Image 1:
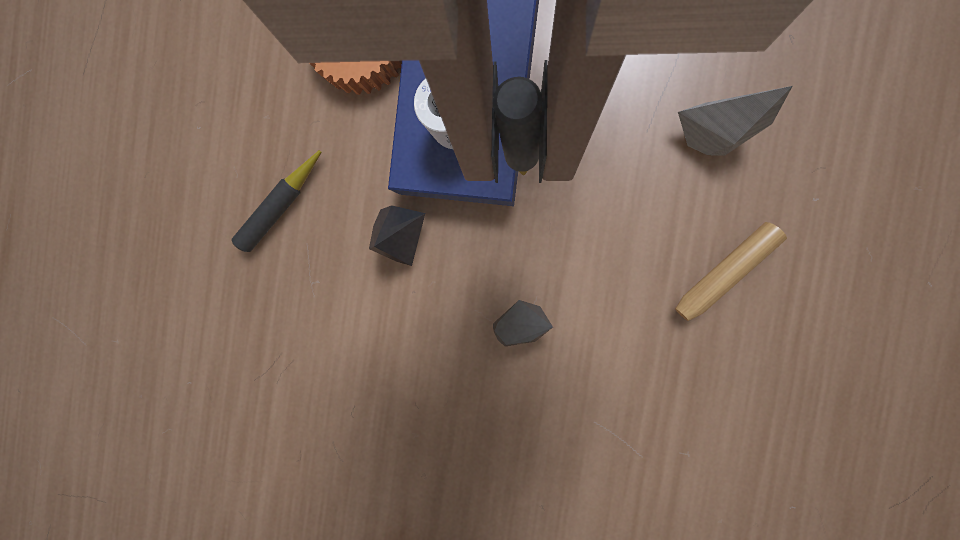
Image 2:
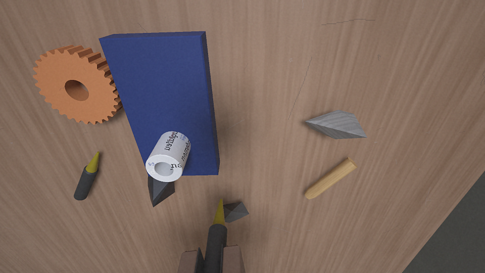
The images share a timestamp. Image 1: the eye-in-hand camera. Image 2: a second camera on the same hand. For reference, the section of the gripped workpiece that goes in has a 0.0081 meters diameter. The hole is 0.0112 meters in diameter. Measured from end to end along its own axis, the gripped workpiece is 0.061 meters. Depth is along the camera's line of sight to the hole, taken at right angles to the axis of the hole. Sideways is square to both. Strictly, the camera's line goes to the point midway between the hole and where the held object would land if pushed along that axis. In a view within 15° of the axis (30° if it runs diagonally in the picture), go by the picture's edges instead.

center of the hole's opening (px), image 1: x=442, y=101
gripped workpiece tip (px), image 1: x=523, y=172
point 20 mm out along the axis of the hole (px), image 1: x=428, y=78
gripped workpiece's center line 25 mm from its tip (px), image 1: x=521, y=151
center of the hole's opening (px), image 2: x=163, y=169
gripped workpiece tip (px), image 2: x=221, y=199
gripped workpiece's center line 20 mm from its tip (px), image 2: x=218, y=227
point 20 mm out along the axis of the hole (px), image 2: x=152, y=195
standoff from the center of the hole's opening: 0.0034 m
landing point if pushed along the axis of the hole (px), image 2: x=221, y=195
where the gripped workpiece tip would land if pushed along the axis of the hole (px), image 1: x=523, y=174

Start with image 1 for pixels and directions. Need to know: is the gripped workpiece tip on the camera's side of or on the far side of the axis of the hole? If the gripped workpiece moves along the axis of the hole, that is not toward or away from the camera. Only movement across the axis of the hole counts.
camera's side

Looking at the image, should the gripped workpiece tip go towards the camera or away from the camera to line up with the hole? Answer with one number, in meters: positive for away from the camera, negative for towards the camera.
0.0371

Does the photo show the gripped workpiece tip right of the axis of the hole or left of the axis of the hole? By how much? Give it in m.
0.0150 m right

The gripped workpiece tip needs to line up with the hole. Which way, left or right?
left

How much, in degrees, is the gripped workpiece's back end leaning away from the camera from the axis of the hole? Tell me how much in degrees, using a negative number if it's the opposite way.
1.9

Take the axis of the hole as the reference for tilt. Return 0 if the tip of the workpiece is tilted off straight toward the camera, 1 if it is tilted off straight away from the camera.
0

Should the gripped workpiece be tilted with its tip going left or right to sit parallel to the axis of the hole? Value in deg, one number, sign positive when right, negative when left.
2.0

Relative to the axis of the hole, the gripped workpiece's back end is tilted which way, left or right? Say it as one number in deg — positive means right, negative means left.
2.0
